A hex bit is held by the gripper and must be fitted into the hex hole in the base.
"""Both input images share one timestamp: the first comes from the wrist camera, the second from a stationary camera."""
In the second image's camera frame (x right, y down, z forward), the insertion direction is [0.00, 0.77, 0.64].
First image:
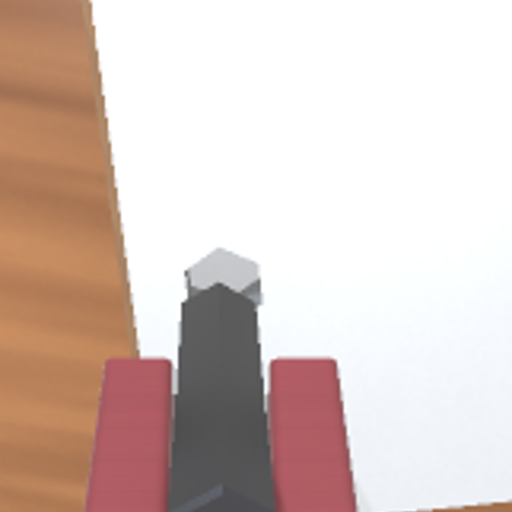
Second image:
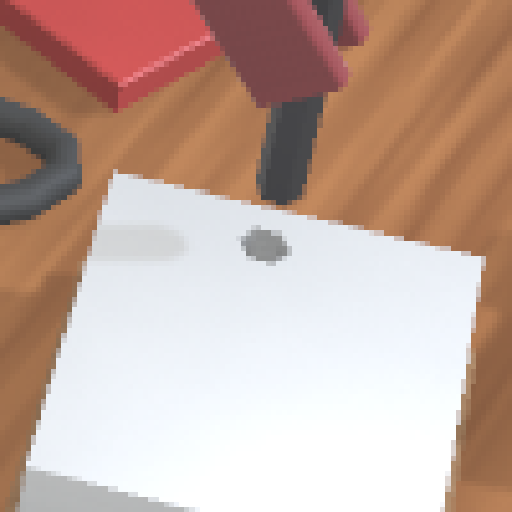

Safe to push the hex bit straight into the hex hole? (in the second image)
Not yet. Twist the hex bit 7° counterclockwise, as seen from its rear end. Then guide it straight in.

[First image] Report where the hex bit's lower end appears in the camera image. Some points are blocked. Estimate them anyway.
(218, 321)

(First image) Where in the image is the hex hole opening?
(223, 287)

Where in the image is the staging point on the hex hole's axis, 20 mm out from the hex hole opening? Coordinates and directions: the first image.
(225, 356)

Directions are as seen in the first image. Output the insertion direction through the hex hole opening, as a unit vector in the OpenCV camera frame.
[-0.01, -0.30, 0.95]

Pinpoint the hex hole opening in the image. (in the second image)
(264, 245)

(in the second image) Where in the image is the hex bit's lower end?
(278, 191)

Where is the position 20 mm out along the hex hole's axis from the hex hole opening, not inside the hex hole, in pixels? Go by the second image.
(284, 151)

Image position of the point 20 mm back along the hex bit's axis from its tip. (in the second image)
(299, 94)

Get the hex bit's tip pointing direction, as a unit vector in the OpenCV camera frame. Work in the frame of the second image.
[0.00, 0.77, 0.64]

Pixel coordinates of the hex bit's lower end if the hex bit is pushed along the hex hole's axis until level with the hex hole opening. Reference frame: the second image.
(267, 244)

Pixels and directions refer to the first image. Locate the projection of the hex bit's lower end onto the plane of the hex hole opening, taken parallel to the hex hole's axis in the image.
(218, 284)
